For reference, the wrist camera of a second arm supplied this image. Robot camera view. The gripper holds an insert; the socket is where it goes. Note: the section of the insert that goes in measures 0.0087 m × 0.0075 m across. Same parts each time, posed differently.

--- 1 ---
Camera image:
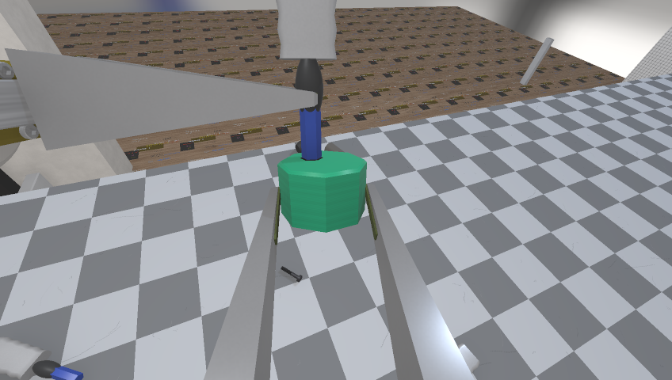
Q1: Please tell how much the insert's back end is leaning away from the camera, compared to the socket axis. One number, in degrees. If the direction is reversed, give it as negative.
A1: 0
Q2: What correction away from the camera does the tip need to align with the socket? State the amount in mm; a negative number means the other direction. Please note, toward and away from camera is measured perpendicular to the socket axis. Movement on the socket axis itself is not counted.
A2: 0.0
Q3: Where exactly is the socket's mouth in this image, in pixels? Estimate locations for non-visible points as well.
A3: (311, 157)
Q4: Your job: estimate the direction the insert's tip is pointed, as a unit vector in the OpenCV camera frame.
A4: [0.00, 0.93, 0.37]
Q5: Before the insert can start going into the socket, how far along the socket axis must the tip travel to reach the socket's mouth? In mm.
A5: 0.2 mm

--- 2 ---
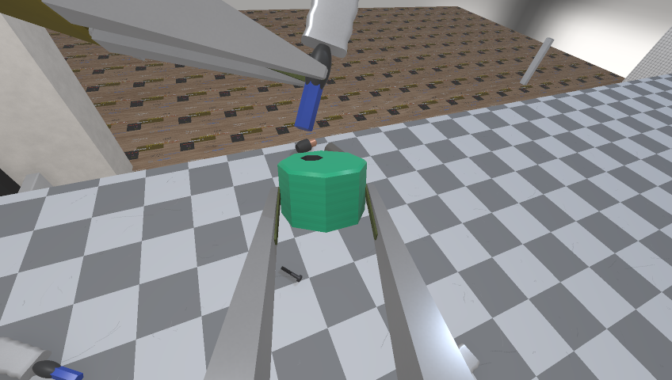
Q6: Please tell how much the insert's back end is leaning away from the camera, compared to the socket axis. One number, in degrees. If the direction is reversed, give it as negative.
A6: 18
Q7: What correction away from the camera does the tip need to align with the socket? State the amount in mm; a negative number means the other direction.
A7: -13.1
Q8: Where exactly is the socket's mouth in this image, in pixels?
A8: (311, 157)
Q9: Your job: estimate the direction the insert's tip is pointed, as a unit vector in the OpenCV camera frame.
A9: [-0.25, 0.97, 0.03]
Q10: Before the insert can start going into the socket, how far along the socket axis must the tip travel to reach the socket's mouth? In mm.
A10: 10.5 mm

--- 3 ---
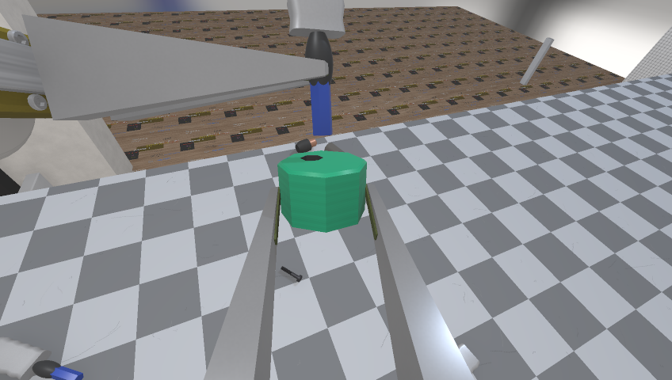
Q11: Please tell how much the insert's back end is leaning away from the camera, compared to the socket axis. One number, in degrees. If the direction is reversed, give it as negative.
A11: 8
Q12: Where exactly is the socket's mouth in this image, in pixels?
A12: (311, 157)
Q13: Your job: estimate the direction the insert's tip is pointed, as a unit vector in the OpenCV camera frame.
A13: [0.04, 0.97, 0.25]
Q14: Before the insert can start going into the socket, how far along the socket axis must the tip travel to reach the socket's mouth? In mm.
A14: 9.9 mm

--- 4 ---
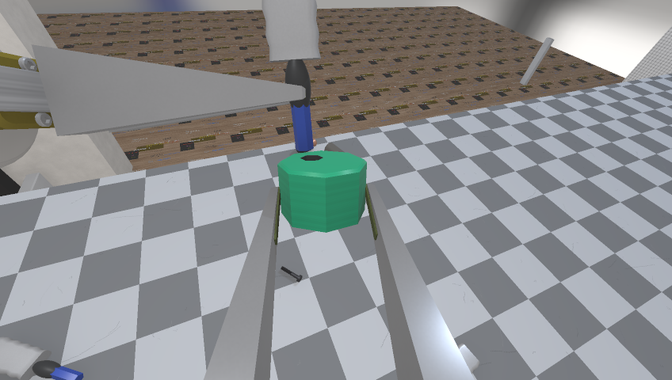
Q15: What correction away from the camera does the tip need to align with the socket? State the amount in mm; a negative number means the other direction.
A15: -13.1
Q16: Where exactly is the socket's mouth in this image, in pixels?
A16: (311, 157)
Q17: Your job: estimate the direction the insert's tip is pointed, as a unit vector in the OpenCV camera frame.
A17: [0.06, 0.92, 0.38]
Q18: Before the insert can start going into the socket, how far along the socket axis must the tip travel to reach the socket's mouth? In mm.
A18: 0.8 mm

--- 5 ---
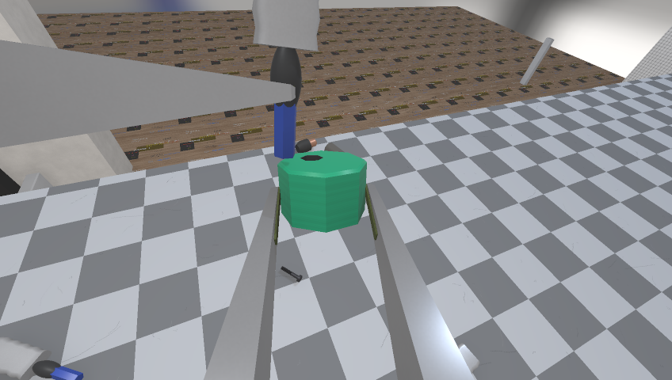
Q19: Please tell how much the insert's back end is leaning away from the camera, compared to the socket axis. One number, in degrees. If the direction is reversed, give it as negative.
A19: -4
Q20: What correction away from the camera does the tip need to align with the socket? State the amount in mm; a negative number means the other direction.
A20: 7.3
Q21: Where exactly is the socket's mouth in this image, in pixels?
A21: (311, 157)
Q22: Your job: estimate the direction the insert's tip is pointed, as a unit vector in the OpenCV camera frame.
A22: [-0.10, 0.90, 0.43]
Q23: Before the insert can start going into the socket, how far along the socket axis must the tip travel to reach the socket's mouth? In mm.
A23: 3.2 mm

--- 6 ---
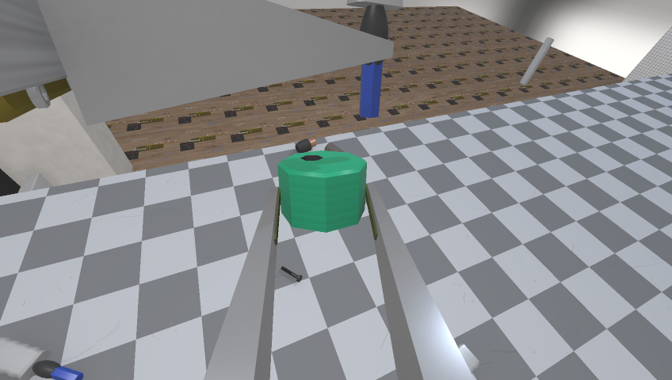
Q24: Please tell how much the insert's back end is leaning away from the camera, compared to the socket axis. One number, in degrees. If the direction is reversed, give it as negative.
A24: -4
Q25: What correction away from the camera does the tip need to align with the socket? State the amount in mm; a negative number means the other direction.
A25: -3.0
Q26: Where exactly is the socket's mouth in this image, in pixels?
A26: (311, 157)
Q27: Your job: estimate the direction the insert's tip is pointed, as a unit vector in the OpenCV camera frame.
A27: [-0.01, 0.90, 0.44]
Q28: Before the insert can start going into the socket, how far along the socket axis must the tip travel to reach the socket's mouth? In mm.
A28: 17.5 mm

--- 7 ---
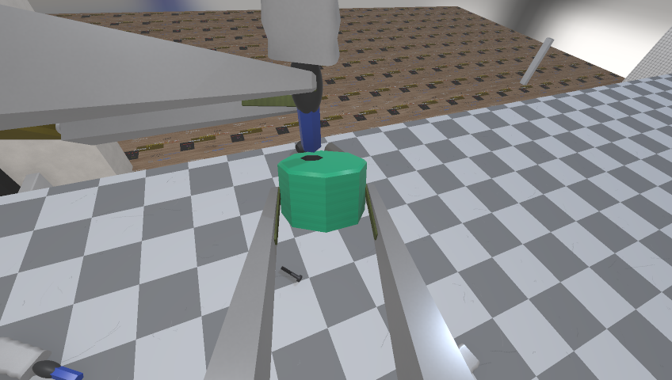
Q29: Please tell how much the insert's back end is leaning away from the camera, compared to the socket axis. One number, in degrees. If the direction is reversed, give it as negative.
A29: -32
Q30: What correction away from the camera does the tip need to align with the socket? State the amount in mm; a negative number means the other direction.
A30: 2.0
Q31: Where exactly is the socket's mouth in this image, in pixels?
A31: (311, 157)
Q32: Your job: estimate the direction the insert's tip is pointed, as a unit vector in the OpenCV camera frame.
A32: [-0.02, 0.59, 0.81]
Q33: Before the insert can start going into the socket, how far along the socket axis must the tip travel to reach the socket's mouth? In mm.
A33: 5.7 mm

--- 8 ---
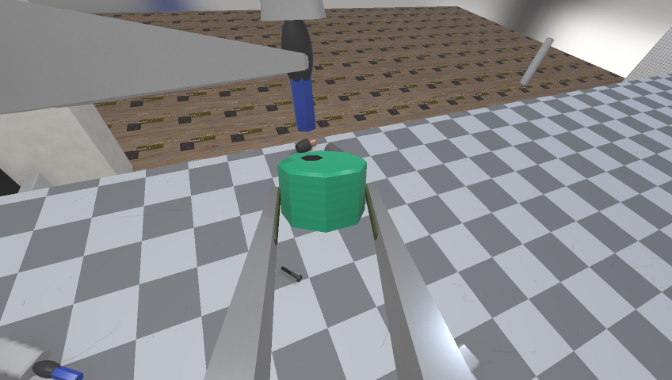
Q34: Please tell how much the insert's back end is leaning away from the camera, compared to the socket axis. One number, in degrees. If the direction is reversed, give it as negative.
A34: -13
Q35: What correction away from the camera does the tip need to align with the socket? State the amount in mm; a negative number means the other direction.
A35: 0.1
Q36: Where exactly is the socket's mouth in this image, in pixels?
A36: (311, 157)
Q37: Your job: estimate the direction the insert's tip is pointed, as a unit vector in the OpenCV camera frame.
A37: [0.05, 0.81, 0.58]
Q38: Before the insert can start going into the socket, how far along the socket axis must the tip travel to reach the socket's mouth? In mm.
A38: 12.8 mm
